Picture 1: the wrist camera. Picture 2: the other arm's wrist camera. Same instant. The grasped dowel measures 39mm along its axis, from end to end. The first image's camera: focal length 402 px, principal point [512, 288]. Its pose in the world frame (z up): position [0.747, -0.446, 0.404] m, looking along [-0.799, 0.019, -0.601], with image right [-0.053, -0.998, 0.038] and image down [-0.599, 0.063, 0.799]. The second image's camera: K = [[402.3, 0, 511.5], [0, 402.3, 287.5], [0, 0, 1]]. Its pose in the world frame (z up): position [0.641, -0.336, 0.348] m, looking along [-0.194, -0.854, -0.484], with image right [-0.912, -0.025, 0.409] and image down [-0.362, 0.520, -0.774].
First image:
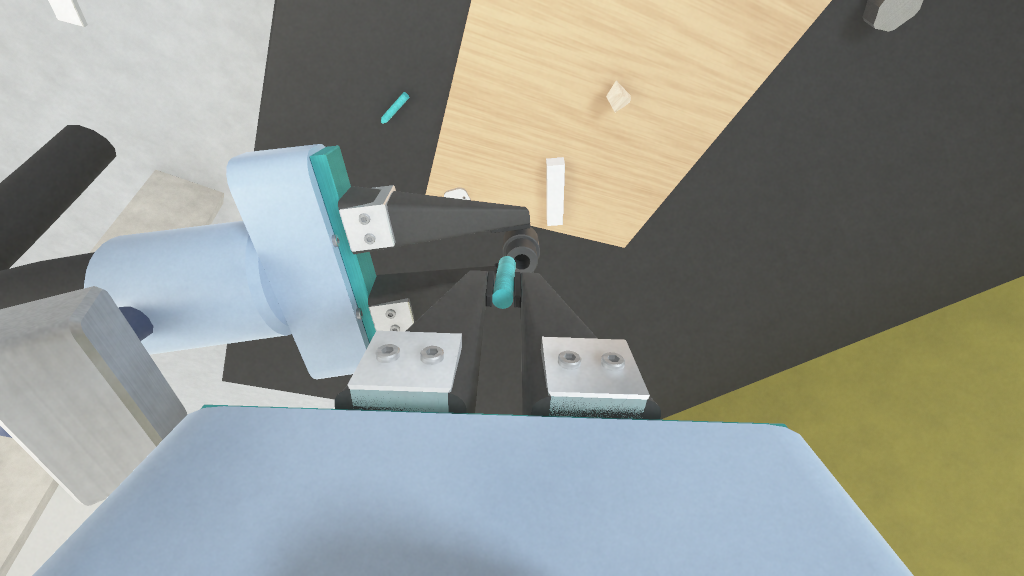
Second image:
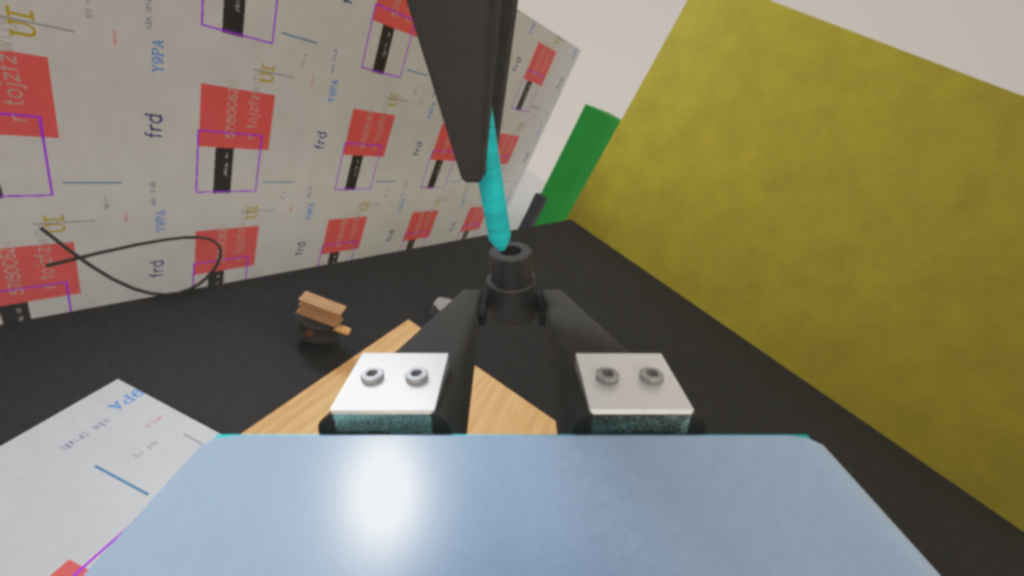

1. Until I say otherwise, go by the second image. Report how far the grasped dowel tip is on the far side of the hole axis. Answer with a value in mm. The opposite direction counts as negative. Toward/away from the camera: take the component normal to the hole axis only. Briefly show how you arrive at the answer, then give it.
The second image: tip at [501, 249], hole at [510, 250]
The first image: tip at [507, 260], hole at [521, 261]
Let g be the gap along the axis, d the offset away from the second image's camera, and s the offset to the right in the second image
s ≈ -2.6 mm
In the second image it looks 0.5 mm out along the axis: 0.89 g + 0.45 d + 0.01 s = 0.5
In the first image it looks -5.6 mm across the axis (right is positive): 1.0 d + 0.06 s = -5.6
Solving: g = 3.3 mm, d = -5.4 mm
=> -5.4

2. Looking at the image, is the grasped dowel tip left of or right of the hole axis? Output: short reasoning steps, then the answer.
Tip at [501, 249], hole at [510, 250]
Gap along the axis ≈ 3.4 mm
Pushed straight in, it lands at [502, 259]
Its miss has a component of 8.6 px left
Scale that way ≈ 3.32 px/mm
Offset = 8.6 / 3.32 = 2.6 mm
=> Left

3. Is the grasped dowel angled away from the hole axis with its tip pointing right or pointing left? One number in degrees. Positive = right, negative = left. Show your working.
Tip at [501, 249]
20 mm back along its center line: [490, 182]
If it were straight, that would be at [499, 181]
The difference has a component of 8.3 px left
At about 3.78 px/mm, that's 8.3 / 3.78 = 2.2 mm
Its tail end leans asin(2.2 / 20) = 6° that way, so its tip points right
=> 6
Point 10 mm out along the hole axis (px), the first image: [522, 272]
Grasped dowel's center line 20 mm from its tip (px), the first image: [505, 278]
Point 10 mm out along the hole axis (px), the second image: [509, 220]
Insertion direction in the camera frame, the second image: [0.02, 0.85, 0.53]
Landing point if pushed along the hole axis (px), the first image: [507, 257]
